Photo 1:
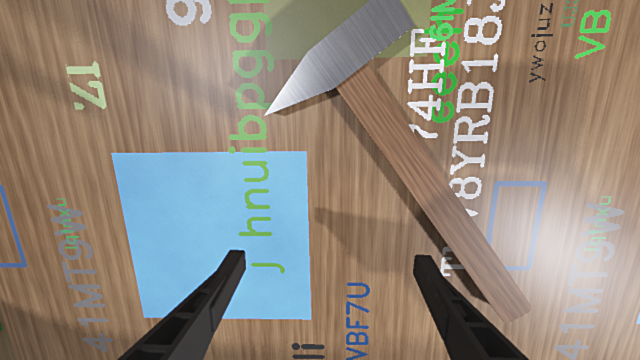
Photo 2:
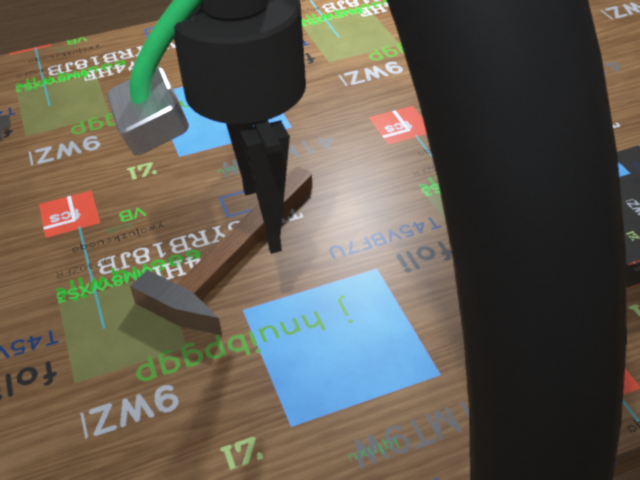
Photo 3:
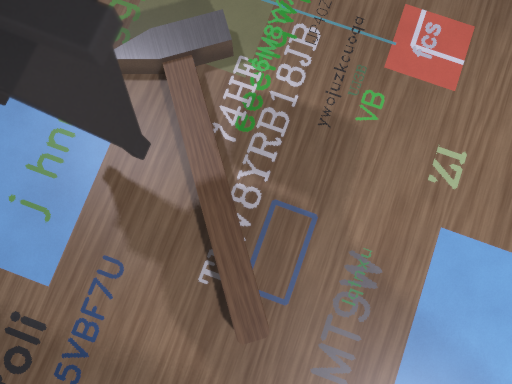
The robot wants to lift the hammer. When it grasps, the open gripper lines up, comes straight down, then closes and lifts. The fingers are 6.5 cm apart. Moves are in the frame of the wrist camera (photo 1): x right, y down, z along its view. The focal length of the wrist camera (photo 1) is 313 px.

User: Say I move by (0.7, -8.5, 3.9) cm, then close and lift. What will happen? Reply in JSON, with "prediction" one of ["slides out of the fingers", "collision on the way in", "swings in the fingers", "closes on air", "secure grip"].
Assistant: {"prediction": "secure grip"}

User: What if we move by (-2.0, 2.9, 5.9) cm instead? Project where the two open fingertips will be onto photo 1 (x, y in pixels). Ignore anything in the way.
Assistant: (236, 283) and (348, 286)

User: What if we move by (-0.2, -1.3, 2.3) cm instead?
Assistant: (253, 218) and (394, 221)

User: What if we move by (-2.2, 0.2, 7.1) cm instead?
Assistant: (237, 233) and (342, 236)

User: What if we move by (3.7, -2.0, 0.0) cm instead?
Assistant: (339, 209) and (508, 213)

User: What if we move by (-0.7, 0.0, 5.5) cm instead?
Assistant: (256, 235) and (371, 238)

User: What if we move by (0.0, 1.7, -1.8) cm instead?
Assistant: (233, 324) and (429, 330)
